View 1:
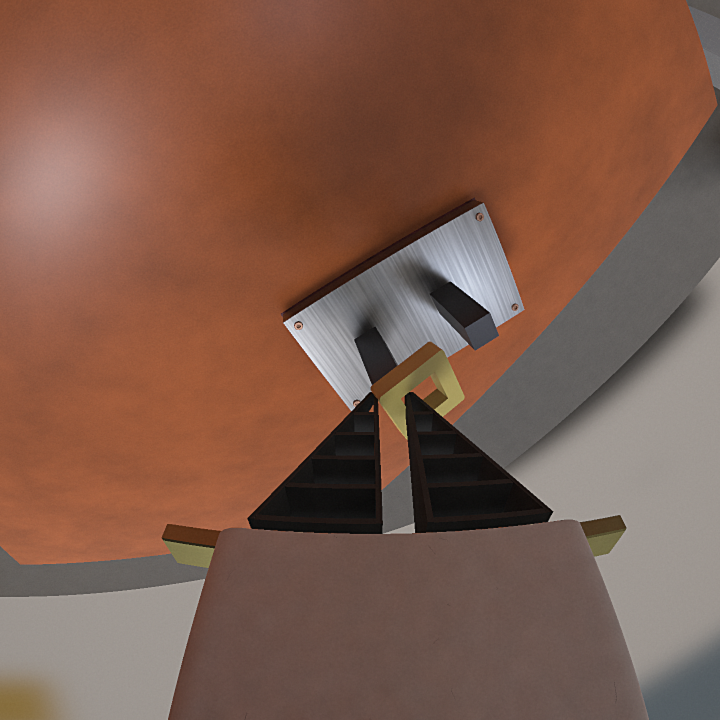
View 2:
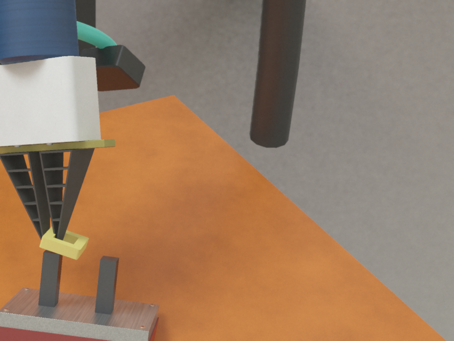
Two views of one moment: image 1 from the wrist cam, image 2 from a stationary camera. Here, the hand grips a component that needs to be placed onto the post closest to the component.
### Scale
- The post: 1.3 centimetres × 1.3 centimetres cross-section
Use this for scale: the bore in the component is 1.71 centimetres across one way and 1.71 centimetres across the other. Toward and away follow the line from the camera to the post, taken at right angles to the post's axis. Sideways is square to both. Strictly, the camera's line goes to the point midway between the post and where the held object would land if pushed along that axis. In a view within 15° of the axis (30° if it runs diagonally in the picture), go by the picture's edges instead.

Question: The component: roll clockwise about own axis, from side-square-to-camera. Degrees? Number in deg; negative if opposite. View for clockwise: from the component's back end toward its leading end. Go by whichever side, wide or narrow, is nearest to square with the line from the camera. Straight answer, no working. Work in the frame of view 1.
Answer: 12
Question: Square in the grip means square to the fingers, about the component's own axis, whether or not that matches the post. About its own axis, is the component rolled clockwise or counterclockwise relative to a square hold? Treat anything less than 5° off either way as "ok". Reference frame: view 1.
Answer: counterclockwise
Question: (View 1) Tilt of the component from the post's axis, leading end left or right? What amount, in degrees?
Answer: left, 12°
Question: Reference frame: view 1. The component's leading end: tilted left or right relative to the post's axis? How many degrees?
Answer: left, 12°
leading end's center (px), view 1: (414, 388)
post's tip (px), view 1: (391, 387)
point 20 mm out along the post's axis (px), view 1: (405, 414)
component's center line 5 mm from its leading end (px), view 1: (420, 393)
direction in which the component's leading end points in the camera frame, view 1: [-0.40, -0.43, 0.81]
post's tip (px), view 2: (53, 251)
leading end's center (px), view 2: (63, 247)
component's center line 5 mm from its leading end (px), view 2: (64, 241)
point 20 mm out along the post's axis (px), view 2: (55, 226)
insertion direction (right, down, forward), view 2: [-0.12, 0.98, 0.13]
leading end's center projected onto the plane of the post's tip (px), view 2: (62, 253)
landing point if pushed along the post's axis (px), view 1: (411, 382)
